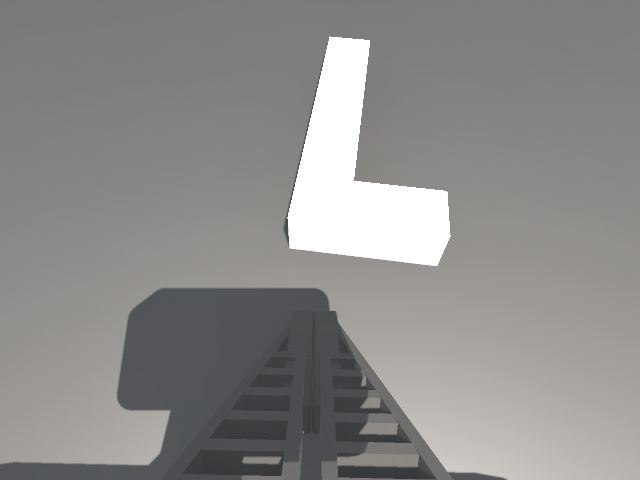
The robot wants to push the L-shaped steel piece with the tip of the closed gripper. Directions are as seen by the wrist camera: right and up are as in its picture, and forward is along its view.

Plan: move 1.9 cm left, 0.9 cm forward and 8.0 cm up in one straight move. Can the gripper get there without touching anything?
Yes

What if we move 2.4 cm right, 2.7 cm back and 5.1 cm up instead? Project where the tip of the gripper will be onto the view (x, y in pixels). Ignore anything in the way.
(425, 110)

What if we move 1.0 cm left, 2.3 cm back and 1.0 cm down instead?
(266, 387)

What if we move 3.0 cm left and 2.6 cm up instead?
(207, 229)

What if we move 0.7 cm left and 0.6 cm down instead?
(289, 343)
